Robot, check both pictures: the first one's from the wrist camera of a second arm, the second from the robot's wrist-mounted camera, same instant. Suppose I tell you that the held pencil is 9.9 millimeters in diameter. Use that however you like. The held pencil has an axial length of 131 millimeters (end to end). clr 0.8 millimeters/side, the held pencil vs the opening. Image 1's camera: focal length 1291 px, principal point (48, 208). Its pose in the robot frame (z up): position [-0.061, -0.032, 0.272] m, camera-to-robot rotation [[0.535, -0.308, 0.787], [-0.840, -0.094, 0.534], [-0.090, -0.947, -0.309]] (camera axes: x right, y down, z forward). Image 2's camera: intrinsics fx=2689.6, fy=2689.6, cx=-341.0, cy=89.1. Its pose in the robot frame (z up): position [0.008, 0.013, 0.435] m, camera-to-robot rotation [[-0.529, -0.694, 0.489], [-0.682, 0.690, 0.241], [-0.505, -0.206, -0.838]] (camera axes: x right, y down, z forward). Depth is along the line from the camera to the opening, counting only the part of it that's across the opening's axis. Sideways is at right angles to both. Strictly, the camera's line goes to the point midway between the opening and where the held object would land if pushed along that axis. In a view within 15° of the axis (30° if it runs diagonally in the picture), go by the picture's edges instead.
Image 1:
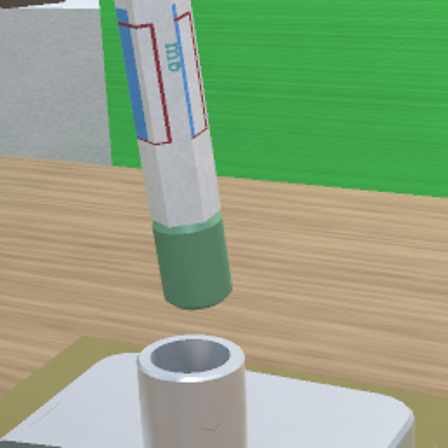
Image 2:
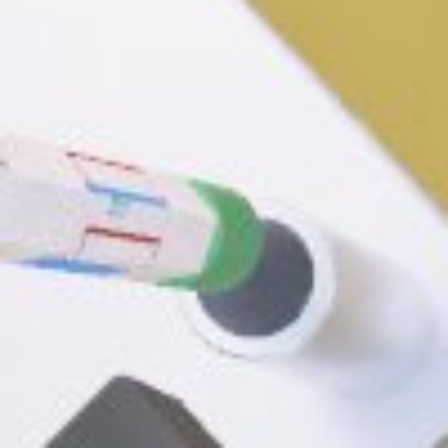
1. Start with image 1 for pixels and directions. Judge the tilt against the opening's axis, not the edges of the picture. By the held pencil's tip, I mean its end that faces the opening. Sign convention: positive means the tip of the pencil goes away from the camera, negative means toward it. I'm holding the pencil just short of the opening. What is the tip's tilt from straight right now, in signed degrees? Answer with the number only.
2.2
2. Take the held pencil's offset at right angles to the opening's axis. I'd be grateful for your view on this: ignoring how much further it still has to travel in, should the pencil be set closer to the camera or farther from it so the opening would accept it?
closer
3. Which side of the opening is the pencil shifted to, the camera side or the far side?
The far side, 2 mm.
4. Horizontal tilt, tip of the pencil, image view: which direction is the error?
Right
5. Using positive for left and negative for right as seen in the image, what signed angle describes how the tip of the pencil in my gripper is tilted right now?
-5.1°
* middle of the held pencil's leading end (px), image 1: (199, 297)
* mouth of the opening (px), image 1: (190, 355)
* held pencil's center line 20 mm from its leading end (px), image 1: (178, 167)
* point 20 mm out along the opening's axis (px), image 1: (182, 224)
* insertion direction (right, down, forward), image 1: [0.09, 0.95, 0.31]
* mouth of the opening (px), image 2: (254, 277)
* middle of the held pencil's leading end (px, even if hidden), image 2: (213, 239)
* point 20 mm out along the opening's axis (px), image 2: (180, 243)
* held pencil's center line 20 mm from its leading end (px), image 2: (136, 224)
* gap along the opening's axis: 8 mm
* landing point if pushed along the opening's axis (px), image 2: (242, 253)
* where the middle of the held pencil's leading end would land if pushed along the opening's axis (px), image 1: (202, 349)
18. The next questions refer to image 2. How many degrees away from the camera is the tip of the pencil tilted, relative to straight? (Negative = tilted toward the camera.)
2.6°
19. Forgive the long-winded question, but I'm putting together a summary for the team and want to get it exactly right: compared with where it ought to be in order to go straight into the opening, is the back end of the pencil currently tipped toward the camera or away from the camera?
Toward
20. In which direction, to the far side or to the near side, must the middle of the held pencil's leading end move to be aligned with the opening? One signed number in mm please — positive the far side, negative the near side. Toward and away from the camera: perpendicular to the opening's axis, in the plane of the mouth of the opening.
-2
